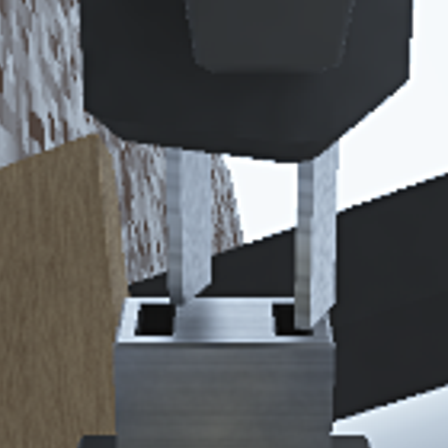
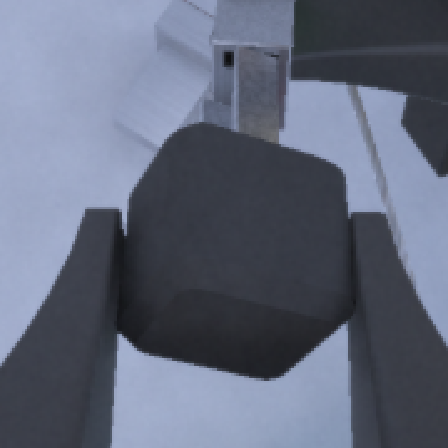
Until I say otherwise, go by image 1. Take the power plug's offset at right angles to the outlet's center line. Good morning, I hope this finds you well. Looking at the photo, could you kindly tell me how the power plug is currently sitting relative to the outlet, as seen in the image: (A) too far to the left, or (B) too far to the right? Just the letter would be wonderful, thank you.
B

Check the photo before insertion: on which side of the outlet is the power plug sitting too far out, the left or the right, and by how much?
The right, 2.6 mm

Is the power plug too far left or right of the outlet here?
right

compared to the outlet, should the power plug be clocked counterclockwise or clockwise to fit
counterclockwise

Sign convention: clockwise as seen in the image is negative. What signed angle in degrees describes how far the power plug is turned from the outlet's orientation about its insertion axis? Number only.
-25

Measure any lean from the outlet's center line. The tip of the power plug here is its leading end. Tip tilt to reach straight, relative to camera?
4° toward the camera.

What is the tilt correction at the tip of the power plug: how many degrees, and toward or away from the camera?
4° toward the camera

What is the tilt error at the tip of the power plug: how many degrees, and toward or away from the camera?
4° away from the camera

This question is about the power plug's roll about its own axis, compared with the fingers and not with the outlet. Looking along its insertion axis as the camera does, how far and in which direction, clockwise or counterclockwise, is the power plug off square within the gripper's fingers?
It's 25° clockwise off square in the fingers.

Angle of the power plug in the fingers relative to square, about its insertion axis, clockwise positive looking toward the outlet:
+25°

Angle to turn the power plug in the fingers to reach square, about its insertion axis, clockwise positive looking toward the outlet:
-25°

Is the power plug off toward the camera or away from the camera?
away from the camera

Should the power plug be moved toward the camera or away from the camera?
toward the camera
